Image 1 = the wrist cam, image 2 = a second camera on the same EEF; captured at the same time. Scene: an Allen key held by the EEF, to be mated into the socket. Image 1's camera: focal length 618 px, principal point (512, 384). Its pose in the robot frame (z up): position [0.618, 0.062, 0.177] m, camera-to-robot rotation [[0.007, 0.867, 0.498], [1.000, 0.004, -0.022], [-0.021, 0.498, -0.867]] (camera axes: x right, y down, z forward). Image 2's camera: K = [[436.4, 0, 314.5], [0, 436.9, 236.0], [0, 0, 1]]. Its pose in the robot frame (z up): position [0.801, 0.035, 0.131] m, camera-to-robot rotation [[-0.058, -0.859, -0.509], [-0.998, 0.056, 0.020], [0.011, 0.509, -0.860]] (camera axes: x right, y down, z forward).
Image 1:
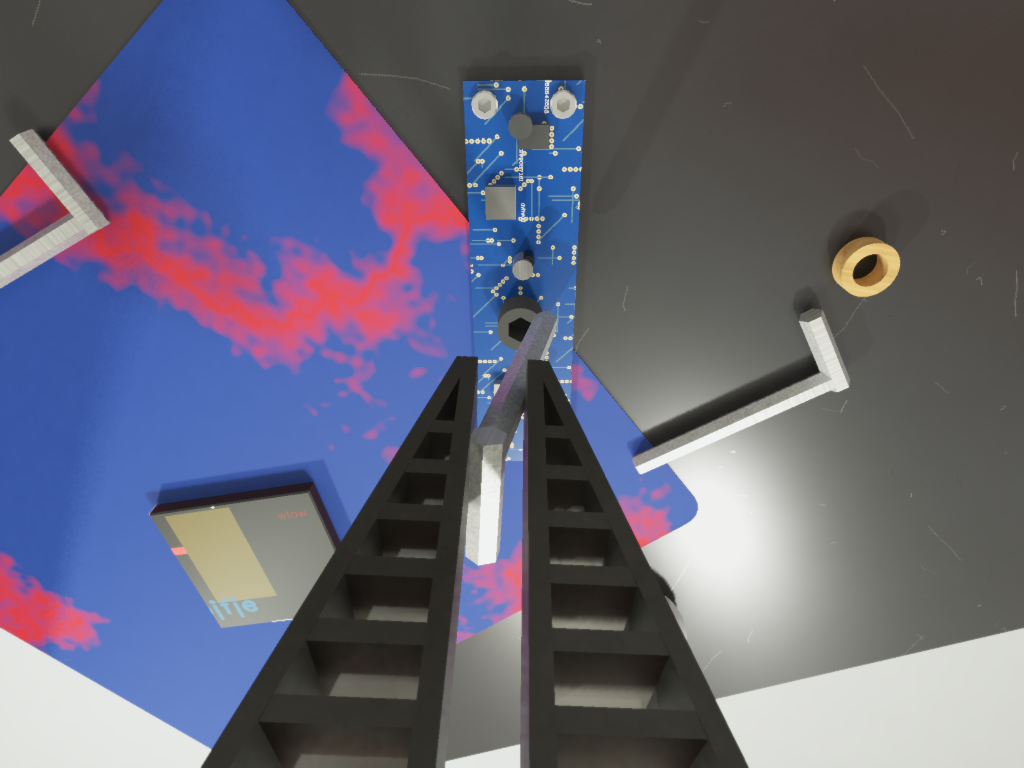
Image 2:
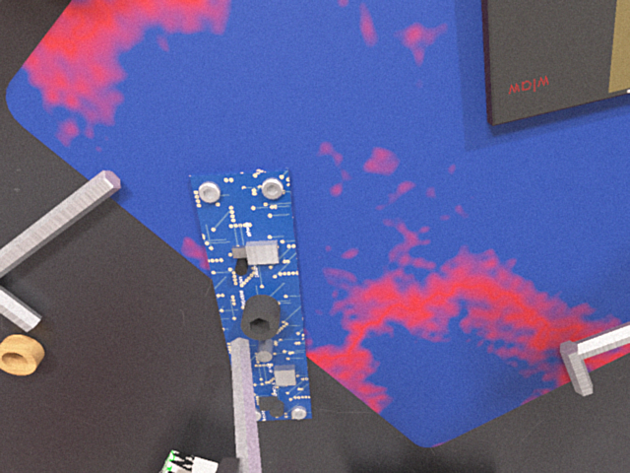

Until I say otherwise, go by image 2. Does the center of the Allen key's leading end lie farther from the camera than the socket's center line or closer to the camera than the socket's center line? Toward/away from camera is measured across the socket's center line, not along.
farther

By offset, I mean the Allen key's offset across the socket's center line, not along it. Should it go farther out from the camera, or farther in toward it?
Farther in toward the camera, 6.2 mm.
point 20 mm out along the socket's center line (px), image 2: (253, 369)
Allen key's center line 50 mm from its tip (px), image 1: (509, 402)
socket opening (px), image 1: (520, 329)
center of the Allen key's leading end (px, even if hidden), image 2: (239, 343)
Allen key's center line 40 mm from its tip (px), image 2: (247, 448)
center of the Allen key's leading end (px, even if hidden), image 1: (546, 321)
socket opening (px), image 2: (259, 326)

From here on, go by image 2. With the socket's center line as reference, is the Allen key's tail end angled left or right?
right

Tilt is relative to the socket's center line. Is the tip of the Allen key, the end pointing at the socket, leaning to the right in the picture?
No
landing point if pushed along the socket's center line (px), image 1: (545, 316)
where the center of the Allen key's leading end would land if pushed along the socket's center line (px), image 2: (241, 336)
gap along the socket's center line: 3.7 mm

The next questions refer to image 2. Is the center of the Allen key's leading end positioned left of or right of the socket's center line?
left

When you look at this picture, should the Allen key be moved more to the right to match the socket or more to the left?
right

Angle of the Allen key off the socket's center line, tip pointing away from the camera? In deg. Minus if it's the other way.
-1
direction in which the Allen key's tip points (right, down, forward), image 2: [-0.20, -0.54, 0.82]

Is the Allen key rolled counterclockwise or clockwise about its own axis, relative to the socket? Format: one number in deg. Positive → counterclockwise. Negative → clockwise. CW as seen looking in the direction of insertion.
-3
